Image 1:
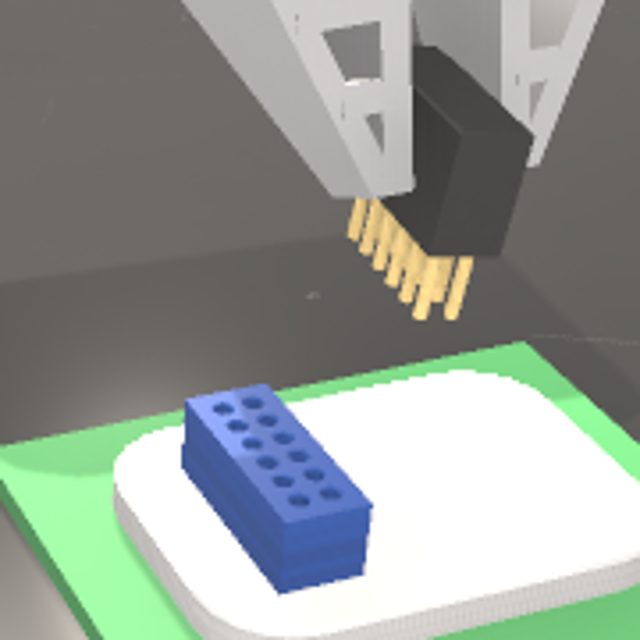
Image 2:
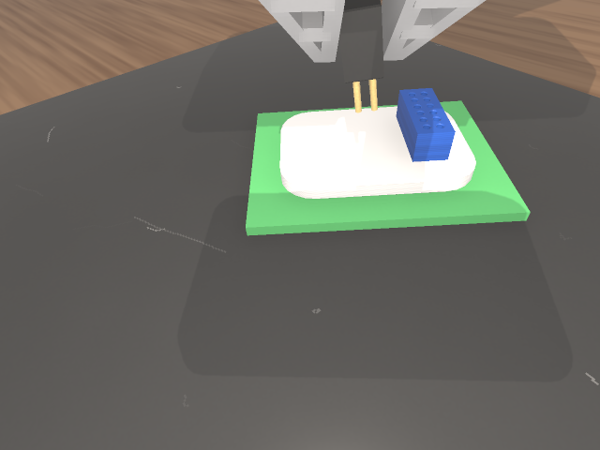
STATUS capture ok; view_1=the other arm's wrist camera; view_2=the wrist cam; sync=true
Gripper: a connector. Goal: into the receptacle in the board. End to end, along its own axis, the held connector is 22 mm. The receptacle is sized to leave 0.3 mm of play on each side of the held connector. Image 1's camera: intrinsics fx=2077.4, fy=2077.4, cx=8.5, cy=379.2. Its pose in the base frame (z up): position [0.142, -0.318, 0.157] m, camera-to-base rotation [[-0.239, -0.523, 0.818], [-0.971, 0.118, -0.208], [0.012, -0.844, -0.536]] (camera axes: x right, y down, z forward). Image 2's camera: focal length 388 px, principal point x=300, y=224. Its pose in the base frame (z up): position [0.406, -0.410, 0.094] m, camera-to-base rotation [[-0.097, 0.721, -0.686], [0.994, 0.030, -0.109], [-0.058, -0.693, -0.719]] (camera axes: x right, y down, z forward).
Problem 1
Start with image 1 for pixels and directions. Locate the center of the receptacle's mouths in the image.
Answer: x=275, y=449
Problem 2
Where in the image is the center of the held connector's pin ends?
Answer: x=400, y=275
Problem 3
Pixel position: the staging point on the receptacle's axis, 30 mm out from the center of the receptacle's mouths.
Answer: x=301, y=188
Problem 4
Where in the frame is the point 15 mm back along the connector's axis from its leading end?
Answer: x=434, y=147
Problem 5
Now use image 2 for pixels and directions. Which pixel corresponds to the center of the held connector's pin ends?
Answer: x=365, y=91
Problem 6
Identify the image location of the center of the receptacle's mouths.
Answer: x=425, y=109
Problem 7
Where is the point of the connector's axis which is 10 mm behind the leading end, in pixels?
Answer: x=361, y=49
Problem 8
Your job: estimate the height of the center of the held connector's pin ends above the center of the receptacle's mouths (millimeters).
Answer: 12
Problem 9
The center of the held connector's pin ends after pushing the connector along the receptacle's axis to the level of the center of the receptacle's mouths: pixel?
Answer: x=362, y=133
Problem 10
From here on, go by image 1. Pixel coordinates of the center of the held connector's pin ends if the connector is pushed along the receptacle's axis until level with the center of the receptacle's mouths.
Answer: x=388, y=368
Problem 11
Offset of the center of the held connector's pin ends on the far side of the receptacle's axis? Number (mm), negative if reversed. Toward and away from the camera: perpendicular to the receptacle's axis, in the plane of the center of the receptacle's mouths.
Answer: +18
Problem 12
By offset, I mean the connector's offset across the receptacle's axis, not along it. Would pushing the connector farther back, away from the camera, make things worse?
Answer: Yes
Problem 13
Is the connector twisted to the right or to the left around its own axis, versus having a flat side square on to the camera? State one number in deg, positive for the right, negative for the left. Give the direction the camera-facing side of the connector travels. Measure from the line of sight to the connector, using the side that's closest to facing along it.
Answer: +31
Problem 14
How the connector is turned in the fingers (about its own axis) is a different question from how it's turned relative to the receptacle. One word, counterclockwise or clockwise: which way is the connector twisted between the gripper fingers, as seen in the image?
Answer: clockwise
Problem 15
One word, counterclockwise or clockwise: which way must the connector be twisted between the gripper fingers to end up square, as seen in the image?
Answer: counterclockwise
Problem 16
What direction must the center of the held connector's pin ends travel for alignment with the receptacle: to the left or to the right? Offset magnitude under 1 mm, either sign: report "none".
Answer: left
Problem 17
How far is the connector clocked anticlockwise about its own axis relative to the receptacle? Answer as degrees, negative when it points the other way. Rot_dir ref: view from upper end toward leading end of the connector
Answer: -6
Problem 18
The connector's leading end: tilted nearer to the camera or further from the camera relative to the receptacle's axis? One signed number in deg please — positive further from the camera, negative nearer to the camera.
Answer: -3
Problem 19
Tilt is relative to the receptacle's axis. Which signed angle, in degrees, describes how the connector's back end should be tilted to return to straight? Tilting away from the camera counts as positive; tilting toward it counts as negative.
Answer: -3°
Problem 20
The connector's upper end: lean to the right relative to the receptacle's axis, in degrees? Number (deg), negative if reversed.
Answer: +7
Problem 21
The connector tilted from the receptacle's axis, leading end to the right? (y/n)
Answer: no
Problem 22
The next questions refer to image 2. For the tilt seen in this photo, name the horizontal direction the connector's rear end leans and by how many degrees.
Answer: Left, 7°
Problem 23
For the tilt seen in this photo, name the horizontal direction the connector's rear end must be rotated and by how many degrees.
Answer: Right, 7°
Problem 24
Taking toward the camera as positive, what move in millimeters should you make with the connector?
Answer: -15 mm
